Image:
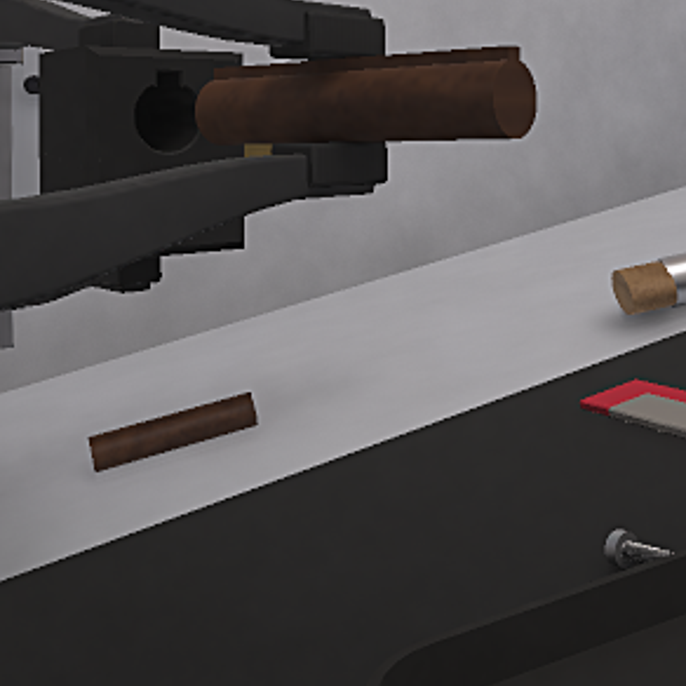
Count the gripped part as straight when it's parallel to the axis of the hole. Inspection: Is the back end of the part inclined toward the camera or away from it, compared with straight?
The back end is inclined 13° away from the camera.
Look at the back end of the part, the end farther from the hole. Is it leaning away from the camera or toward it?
Away
